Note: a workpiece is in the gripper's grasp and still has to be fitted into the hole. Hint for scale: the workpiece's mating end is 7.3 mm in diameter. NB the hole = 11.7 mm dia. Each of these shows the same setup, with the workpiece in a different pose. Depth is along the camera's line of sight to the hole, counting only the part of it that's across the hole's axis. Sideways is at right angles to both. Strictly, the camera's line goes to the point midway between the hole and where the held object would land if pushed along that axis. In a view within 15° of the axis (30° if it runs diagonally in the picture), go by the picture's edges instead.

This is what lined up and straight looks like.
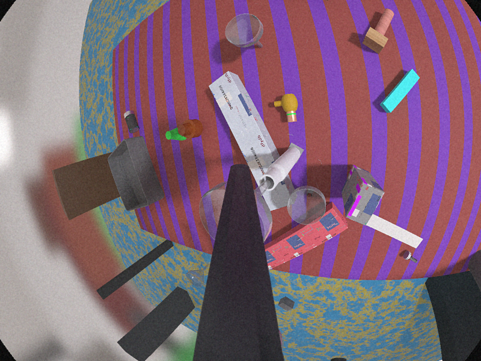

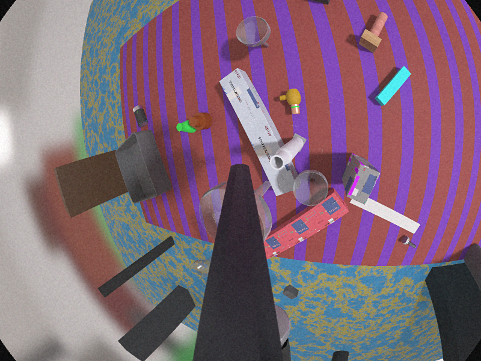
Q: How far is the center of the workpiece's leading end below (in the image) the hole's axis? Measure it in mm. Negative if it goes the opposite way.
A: +10.3
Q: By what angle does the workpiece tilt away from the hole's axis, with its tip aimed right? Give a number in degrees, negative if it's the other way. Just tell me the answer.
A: 0
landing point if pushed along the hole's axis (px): (277, 172)

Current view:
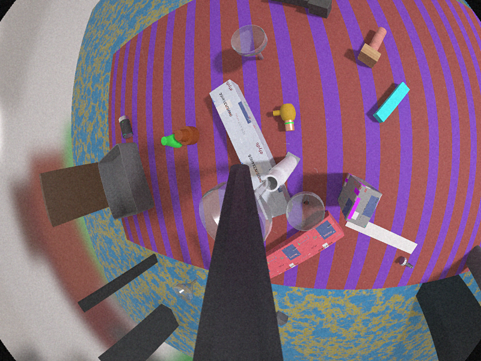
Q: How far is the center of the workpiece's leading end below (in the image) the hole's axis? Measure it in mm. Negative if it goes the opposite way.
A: 0.0
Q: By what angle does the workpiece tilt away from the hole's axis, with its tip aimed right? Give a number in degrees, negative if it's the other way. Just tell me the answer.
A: +4
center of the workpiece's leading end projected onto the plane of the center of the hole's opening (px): (267, 182)
